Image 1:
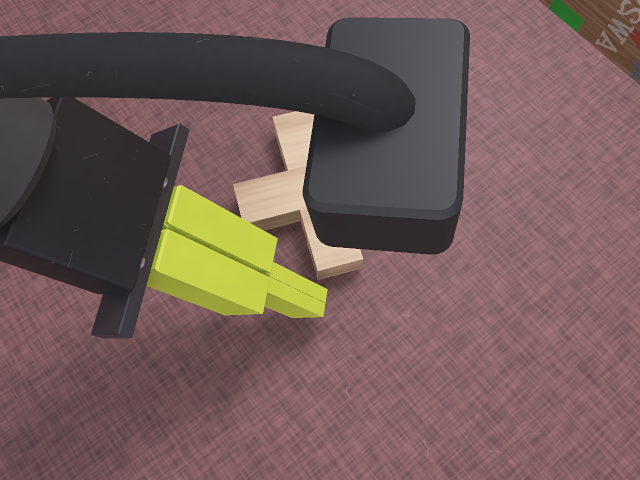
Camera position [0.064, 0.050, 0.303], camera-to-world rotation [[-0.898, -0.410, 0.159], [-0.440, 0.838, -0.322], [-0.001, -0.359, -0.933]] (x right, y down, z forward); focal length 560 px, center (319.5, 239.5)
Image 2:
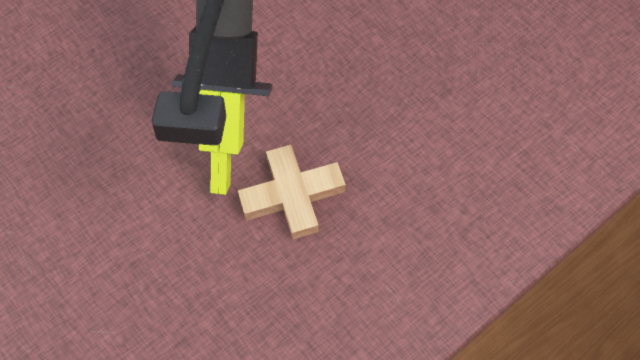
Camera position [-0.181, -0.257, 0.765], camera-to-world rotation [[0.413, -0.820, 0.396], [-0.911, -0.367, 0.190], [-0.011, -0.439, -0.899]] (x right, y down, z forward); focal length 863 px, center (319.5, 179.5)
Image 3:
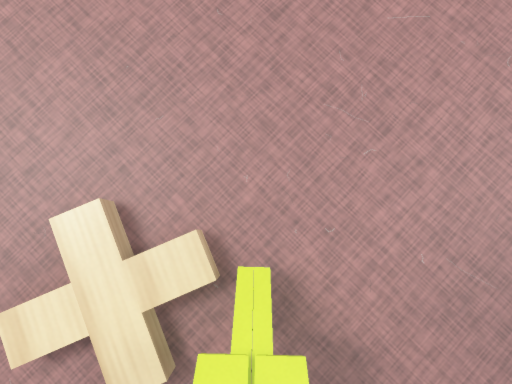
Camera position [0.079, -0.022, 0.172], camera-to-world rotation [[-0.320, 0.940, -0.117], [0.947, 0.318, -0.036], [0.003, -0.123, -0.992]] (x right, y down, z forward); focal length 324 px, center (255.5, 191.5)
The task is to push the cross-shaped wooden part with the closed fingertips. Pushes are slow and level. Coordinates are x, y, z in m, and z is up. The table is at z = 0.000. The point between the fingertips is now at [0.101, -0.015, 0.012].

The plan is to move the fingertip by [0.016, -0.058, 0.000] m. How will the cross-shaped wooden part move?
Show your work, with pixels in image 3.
The push goes from [253, 281] to [129, 274].
In image 3, it goes mostly left.
The center of mass is at [113, 294].
The push's line passes above the center of mass.
Pushing left, above the center of mass, turns it counterclockwise.
Answer: It slides, and turns counterclockwise by about 15° (seen from above).
